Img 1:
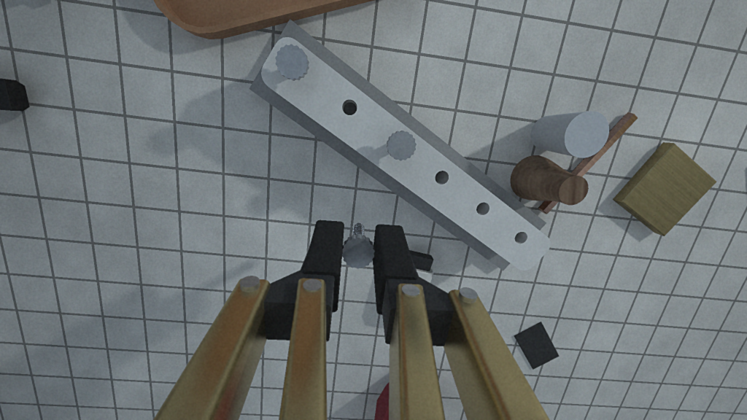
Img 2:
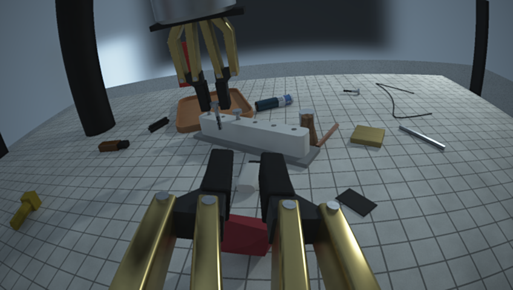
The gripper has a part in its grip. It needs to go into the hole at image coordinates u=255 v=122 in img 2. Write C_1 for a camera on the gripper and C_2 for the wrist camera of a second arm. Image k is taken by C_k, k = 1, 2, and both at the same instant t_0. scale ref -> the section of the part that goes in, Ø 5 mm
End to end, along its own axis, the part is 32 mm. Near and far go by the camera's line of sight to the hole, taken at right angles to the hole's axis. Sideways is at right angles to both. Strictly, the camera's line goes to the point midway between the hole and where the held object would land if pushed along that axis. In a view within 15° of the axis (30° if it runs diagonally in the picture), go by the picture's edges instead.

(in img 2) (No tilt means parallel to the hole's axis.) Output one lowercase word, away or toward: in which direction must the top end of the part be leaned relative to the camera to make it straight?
toward

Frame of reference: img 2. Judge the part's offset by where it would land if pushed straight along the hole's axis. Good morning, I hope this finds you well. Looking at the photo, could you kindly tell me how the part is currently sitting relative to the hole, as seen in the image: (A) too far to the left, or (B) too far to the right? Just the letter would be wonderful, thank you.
A

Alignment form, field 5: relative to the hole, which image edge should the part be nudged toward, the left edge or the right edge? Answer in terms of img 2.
Right edge

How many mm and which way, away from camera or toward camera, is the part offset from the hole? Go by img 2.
17.6 mm toward the camera.

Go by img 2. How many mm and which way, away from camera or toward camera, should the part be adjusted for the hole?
17.6 mm away from the camera.

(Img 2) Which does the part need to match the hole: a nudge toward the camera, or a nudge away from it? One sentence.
It needs a nudge away from the camera.
